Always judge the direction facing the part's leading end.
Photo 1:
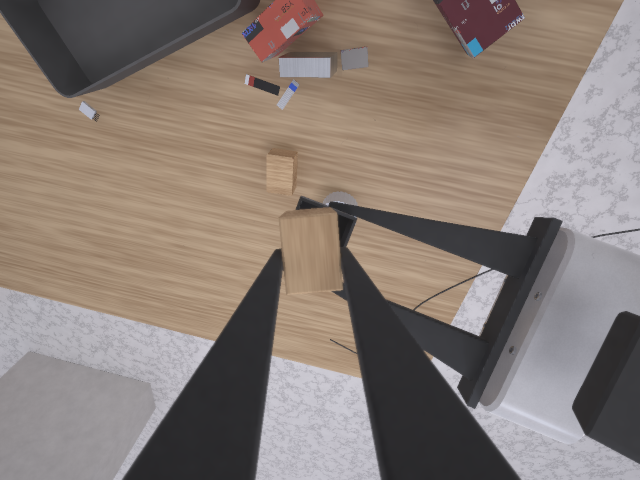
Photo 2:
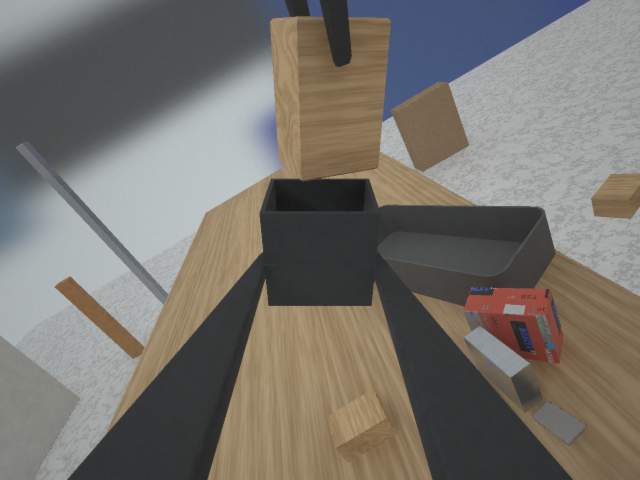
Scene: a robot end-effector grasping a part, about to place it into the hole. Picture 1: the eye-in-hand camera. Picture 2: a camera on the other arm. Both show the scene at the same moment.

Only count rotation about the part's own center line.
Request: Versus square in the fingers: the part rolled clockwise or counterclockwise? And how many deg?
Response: 3° clockwise

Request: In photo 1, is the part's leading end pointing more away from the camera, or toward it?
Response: away

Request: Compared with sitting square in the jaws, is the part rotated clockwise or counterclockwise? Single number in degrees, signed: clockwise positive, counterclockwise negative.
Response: 3
